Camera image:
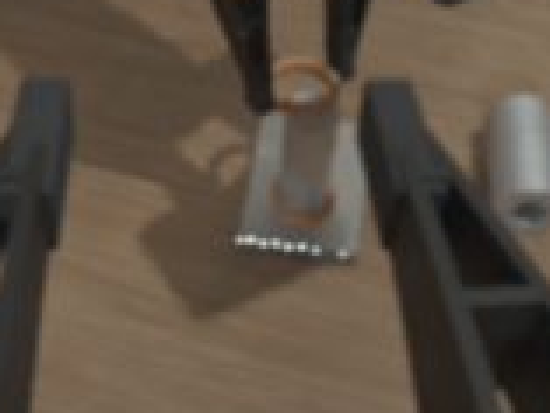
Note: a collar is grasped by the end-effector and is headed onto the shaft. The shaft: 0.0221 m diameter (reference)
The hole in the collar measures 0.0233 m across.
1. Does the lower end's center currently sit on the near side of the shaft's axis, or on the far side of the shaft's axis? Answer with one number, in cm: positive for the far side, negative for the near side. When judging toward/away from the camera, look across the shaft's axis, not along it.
+0.81
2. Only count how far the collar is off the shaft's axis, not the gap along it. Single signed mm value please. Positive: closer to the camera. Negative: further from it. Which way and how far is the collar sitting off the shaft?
-8.1
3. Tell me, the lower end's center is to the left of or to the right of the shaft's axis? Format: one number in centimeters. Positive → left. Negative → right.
+0.52
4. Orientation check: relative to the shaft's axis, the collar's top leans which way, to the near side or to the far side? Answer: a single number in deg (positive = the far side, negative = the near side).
+5.0
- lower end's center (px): (301,92)
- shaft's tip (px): (312,111)
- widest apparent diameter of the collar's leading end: 75 px
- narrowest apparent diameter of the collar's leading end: 50 px
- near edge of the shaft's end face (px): (310,132)
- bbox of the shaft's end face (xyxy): [284, 90, 340, 132]
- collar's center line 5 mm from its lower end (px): (303,82)
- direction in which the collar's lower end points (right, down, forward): [0.00, 0.76, 0.65]
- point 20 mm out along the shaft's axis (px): (316,75)
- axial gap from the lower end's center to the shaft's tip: 0.16 cm
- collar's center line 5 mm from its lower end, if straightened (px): (302,83)
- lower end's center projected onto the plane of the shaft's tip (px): (301,94)
